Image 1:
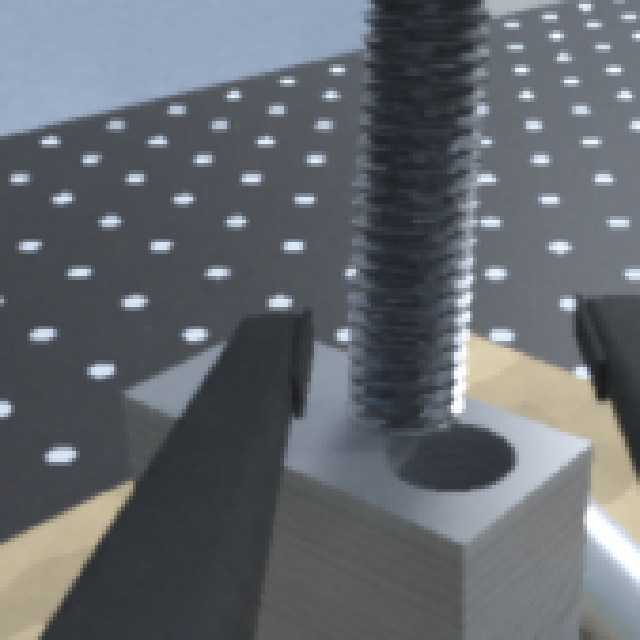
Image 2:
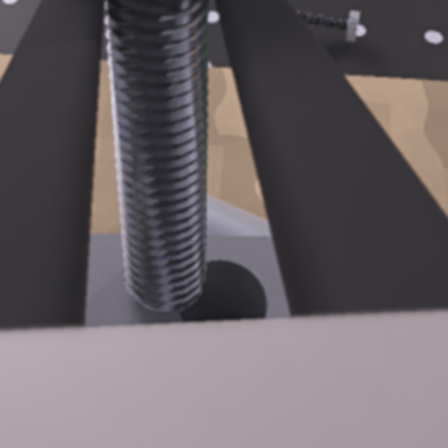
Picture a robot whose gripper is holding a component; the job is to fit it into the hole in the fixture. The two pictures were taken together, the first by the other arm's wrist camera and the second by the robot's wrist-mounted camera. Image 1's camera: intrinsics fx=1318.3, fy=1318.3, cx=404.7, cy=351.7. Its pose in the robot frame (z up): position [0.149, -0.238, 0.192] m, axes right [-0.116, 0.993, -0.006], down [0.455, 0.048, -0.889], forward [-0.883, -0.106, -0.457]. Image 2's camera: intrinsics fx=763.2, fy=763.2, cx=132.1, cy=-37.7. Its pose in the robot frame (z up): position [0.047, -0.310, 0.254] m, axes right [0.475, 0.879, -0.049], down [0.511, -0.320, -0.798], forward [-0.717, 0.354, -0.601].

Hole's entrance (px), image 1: (450, 455)
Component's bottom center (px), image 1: (402, 413)
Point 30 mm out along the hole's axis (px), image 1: (452, 286)
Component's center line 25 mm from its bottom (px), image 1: (411, 273)
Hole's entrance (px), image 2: (221, 300)
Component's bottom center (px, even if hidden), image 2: (165, 278)
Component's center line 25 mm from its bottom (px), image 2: (163, 208)
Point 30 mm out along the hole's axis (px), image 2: (225, 226)
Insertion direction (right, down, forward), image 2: [0.05, 0.80, 0.60]
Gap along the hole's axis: 1 mm
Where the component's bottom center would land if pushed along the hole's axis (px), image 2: (165, 281)
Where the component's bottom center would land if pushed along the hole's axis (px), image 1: (403, 418)
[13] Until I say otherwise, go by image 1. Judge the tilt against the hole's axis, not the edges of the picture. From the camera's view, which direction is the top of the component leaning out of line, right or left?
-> Right
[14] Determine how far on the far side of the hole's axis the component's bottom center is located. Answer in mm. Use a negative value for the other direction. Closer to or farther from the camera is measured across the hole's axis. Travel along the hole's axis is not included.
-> 12
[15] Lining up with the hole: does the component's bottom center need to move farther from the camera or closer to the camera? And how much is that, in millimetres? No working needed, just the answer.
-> 12 mm closer
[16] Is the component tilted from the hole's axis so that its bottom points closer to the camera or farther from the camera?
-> Closer
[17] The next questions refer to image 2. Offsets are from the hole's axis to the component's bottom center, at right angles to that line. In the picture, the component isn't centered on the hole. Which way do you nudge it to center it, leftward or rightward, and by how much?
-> Rightward, 14 mm
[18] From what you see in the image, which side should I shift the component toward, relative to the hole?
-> The right
